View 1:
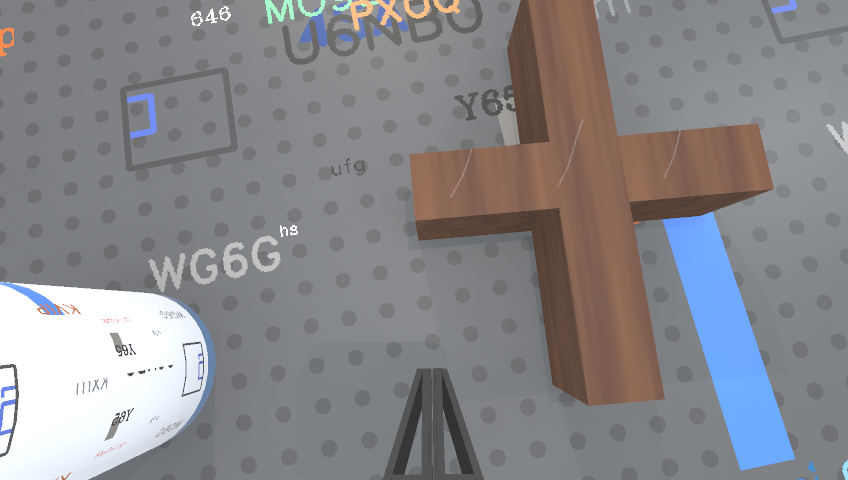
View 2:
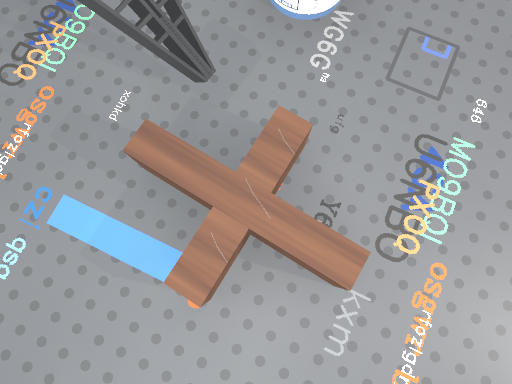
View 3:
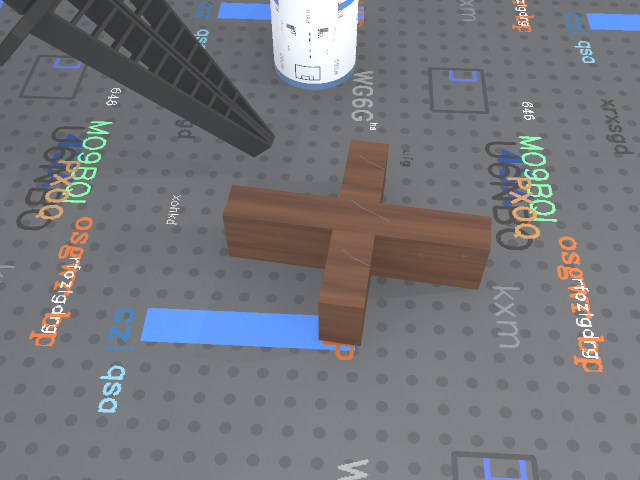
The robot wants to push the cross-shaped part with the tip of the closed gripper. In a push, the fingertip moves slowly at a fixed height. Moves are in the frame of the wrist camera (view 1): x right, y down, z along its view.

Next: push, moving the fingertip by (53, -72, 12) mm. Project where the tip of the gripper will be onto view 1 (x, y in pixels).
(594, 150)

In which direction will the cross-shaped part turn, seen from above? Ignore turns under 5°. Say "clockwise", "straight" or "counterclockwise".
straight
